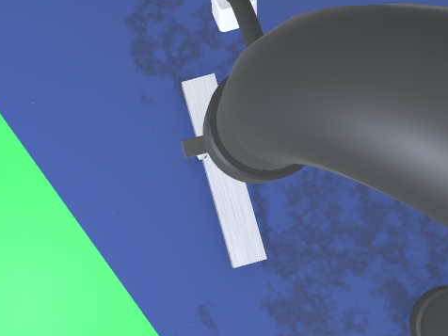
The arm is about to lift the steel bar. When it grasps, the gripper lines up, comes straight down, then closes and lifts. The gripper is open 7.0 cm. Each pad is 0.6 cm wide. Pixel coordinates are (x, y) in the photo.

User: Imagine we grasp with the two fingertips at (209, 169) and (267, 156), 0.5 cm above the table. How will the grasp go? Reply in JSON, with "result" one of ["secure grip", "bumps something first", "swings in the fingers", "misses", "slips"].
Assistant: {"result": "bumps something first"}
